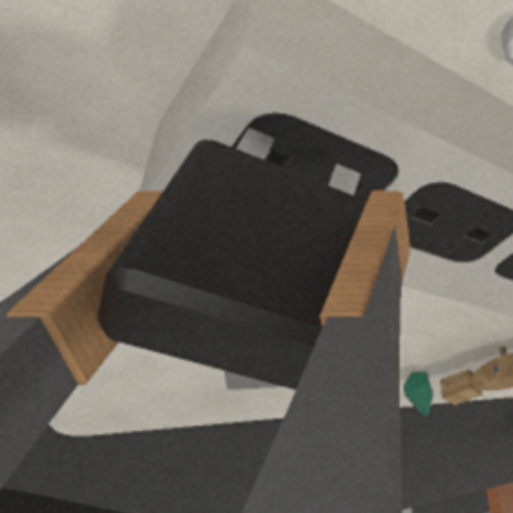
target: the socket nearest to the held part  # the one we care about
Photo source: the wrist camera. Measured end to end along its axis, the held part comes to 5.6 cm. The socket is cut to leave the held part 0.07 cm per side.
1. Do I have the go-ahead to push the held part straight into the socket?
Not yet. Swing the held part's rear end 13° right and 7° away from the camera, pivoting on its tip. Roll it 12° clockwise, as seen from its rear end. Shift the held part 2 mm right and 13 mm away from the camera. Then slide it straight in.

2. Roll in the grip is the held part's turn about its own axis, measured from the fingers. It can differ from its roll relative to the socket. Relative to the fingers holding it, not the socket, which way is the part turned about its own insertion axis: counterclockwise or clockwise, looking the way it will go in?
Clockwise

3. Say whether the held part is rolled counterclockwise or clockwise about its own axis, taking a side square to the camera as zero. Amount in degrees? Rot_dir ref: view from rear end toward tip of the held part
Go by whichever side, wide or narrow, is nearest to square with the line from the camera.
0°

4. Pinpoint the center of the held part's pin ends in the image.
x=304, y=155

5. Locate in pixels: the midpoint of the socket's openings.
x=310, y=173

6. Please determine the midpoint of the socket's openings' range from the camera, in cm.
17.2 cm

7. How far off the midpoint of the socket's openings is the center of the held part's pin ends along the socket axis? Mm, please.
5 mm

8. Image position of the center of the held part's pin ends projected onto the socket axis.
x=310, y=188

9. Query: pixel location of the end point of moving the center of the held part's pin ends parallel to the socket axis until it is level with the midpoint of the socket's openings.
x=305, y=140

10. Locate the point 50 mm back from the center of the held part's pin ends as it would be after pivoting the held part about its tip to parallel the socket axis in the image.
x=293, y=338
